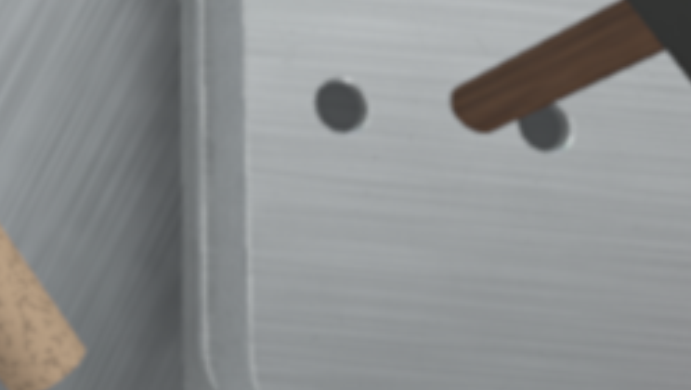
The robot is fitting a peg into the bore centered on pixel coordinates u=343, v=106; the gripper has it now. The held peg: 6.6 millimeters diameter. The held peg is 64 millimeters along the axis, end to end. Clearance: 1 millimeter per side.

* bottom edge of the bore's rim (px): (349, 132)
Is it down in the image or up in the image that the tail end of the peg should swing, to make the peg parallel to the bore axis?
down
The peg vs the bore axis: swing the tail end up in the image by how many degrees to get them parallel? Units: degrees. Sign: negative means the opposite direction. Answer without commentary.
-14
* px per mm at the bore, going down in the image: 6.3
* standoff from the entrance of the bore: 52.1 mm
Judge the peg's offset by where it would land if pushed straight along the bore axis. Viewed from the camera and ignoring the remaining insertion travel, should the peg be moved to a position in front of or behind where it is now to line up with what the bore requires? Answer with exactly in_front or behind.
behind
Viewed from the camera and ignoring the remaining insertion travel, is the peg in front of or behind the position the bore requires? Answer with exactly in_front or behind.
in_front
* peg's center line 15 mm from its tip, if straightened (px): (559, 98)
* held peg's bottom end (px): (475, 108)
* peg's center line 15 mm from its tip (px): (559, 66)
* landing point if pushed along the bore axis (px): (271, 132)
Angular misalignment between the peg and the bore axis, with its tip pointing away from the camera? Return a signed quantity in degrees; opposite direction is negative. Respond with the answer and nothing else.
-5
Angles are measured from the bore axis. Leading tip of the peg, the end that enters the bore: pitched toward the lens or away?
Toward the lens
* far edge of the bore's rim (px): (368, 103)
